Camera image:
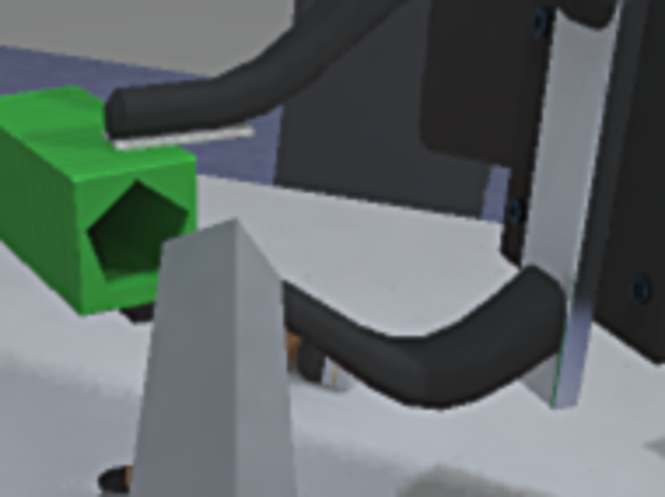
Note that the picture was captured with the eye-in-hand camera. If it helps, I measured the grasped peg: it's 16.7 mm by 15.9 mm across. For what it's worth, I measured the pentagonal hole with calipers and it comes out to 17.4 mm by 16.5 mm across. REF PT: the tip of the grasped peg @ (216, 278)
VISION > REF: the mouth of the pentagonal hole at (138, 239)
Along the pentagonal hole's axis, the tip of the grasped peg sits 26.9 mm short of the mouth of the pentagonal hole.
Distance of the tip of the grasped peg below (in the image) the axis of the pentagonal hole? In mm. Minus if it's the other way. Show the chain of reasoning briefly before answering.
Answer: Tip at (216, 278), pentagonal hole at (138, 239)
Gap along the axis ≈ 26.9 mm
Pushed straight in, it lands at (137, 220)
Its miss has a component of 18.9 px toward the top of the picture
Scale that way ≈ 6.52 px/mm
Offset = 18.9 / 6.52 = 2.9 mm
So: -2.9
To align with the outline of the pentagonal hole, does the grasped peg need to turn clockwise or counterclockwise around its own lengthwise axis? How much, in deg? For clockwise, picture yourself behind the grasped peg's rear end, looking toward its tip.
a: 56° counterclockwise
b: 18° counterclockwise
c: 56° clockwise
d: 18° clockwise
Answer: b
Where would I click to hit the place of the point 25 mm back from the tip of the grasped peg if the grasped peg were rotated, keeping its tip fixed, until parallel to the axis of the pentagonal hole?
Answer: (308, 345)
